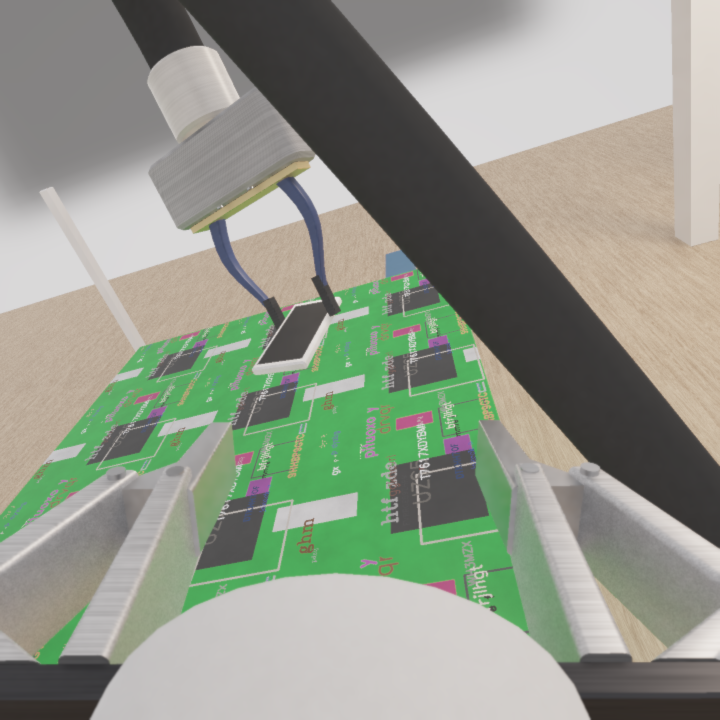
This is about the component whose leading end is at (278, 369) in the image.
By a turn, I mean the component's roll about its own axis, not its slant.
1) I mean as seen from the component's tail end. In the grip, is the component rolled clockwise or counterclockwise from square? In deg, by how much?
counterclockwise, 13°
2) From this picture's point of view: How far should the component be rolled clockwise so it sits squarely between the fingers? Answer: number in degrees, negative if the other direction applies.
-13
